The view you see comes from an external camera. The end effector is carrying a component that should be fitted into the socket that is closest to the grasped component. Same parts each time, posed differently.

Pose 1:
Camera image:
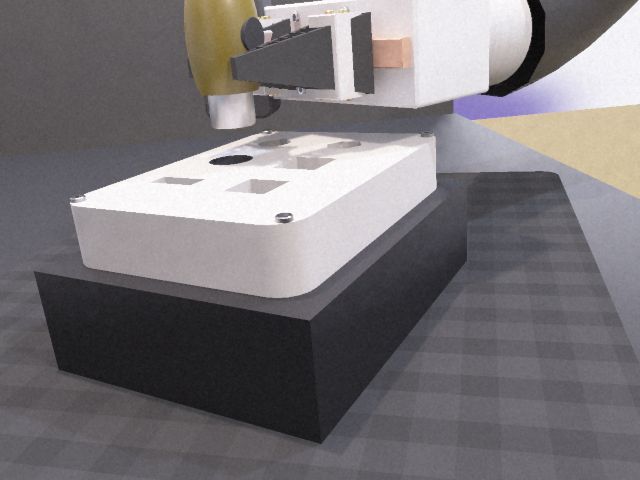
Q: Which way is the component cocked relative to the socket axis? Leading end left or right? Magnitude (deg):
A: 0.1° left
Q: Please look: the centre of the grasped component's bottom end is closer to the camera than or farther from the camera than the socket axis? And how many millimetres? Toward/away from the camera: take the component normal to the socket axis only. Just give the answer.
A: 0.7 mm closer

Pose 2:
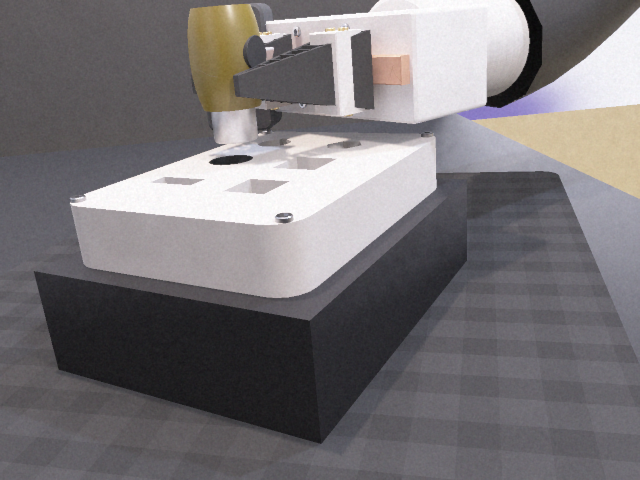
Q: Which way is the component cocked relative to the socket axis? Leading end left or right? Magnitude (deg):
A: 0.0°
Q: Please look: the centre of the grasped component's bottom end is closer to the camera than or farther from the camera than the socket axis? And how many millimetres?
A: 2.4 mm farther
